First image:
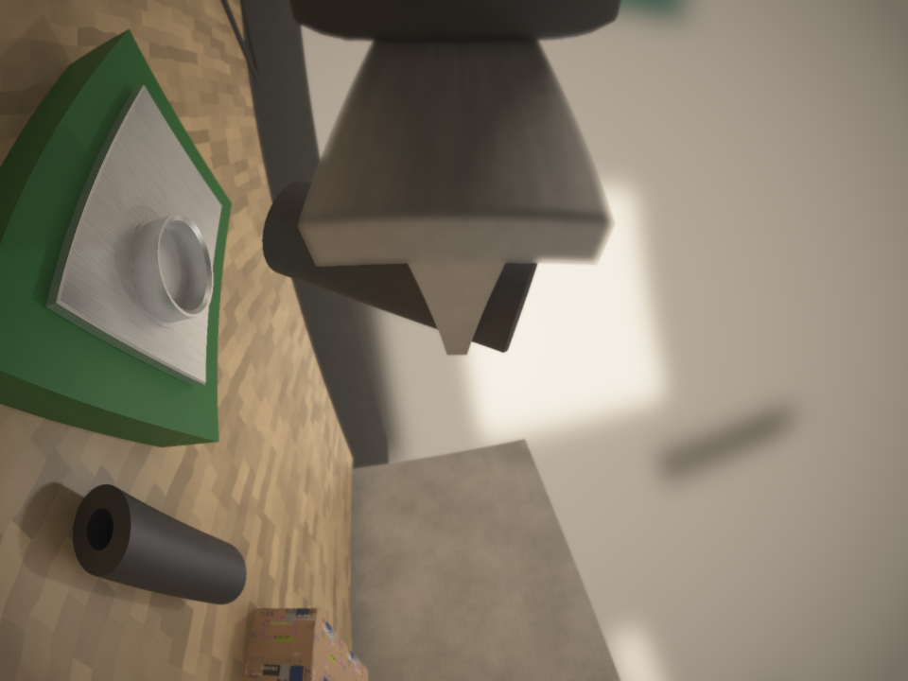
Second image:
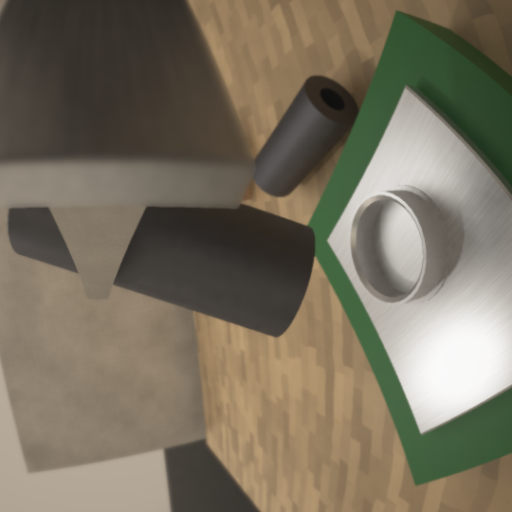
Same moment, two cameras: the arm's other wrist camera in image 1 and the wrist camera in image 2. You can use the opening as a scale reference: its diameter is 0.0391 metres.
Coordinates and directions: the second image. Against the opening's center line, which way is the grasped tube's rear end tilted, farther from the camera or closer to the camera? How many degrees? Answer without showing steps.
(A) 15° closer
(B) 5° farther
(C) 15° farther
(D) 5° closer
C
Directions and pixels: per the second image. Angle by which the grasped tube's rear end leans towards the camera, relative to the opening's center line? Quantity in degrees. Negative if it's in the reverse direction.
-15
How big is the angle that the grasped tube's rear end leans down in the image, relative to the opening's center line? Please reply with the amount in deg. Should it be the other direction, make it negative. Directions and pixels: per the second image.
-28
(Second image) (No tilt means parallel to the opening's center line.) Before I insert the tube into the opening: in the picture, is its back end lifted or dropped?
Lifted
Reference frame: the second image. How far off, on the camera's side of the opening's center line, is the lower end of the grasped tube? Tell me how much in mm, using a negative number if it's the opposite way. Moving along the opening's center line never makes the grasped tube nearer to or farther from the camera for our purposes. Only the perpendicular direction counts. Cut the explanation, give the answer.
2.2
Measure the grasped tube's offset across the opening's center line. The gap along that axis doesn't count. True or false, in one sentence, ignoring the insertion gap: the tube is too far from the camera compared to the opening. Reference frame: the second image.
False, it is not too far from the camera.
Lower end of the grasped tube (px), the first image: x=294, y=227
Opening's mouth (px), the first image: x=188, y=264
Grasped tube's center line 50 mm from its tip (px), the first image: x=406, y=260
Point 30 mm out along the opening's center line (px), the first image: x=248, y=247
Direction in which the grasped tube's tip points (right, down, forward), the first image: [-0.93, -0.33, 0.13]
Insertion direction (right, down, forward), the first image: [-0.98, 0.16, -0.09]
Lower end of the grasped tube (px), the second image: x=291, y=281
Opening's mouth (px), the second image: x=383, y=249
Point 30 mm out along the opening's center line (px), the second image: x=329, y=259
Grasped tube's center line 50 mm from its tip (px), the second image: x=150, y=236
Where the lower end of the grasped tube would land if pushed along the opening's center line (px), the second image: x=389, y=260
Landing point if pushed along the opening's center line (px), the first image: x=190, y=254
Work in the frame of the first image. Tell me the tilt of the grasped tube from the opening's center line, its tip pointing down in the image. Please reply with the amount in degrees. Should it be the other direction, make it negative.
-23
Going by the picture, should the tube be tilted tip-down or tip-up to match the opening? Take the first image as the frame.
tip-down
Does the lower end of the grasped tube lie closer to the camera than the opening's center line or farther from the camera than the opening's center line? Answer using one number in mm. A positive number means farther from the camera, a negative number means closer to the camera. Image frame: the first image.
3.8
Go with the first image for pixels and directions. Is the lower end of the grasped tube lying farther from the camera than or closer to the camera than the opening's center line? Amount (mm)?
Farther, 3.8 mm
